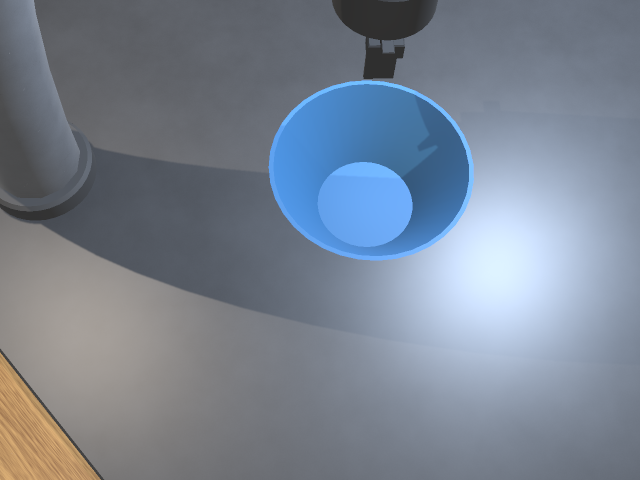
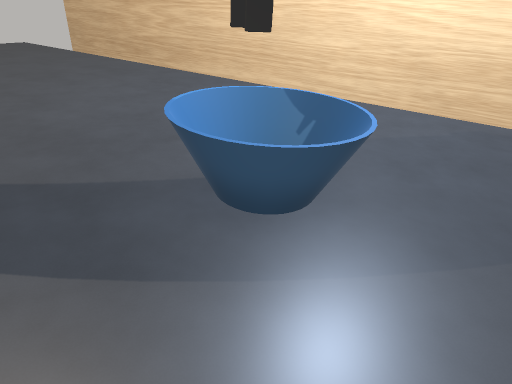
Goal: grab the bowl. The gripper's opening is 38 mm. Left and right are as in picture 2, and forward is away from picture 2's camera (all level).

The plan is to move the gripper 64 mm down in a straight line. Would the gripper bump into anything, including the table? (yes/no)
no
